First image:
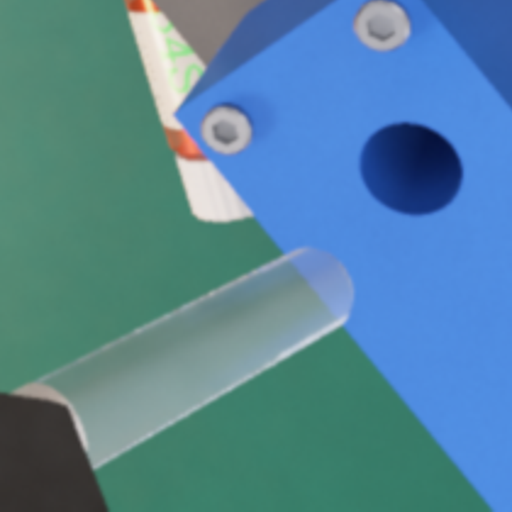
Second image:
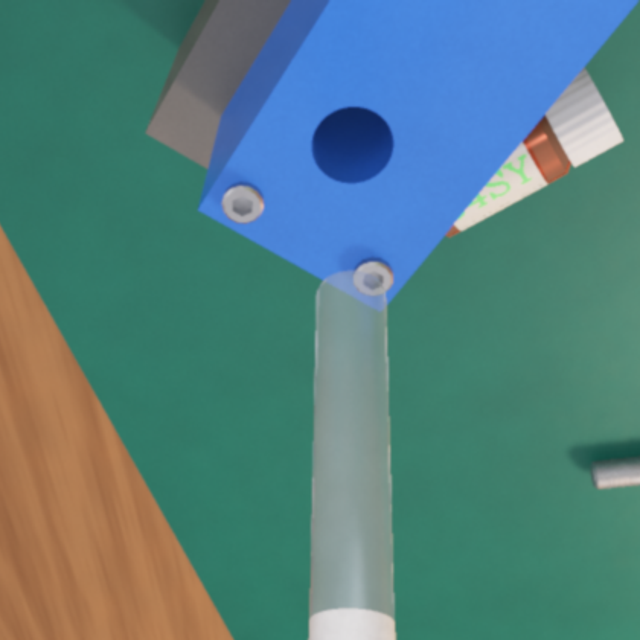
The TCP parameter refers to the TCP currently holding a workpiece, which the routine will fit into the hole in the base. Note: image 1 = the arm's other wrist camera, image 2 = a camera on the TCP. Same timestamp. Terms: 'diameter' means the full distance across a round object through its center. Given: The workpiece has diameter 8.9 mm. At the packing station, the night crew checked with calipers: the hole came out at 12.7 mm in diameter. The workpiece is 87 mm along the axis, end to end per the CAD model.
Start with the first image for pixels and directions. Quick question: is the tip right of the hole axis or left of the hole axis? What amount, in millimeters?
Left, 4.6 mm

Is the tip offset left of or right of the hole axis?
Left

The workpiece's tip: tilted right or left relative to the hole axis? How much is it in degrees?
Right, 22°

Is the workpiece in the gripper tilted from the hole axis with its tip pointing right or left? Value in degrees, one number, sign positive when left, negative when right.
-22

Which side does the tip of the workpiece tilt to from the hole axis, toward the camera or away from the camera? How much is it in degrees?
0°

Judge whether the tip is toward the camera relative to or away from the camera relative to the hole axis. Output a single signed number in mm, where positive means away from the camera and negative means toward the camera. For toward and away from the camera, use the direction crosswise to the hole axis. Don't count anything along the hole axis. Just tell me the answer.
-0.6
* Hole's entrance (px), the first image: (410, 169)
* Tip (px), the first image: (320, 285)
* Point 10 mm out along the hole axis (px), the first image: (398, 204)
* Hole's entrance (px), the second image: (352, 145)
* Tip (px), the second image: (351, 289)
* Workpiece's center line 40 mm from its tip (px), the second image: (351, 589)
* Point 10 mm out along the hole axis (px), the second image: (353, 173)
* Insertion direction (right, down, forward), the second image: [0.08, -0.59, 0.81]
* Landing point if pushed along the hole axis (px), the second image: (348, 173)
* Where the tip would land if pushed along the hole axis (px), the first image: (376, 151)

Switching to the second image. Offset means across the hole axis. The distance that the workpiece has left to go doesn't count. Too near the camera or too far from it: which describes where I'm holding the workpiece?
Too far from it.

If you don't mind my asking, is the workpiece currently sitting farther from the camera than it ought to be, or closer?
farther
